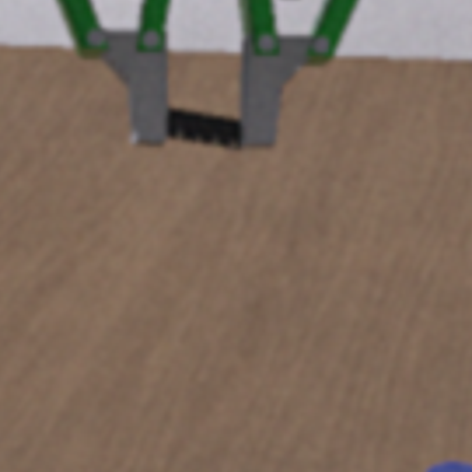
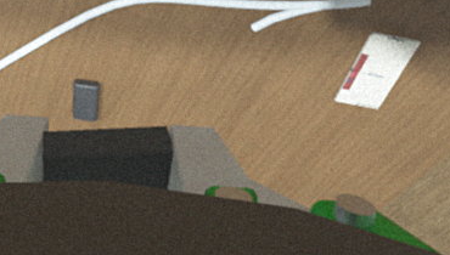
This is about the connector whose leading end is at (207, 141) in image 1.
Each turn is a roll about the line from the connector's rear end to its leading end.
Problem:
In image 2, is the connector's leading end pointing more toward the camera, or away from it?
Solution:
Away
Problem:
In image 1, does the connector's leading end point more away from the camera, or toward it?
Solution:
Toward
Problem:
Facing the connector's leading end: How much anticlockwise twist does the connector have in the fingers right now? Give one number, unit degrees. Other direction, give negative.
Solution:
-8
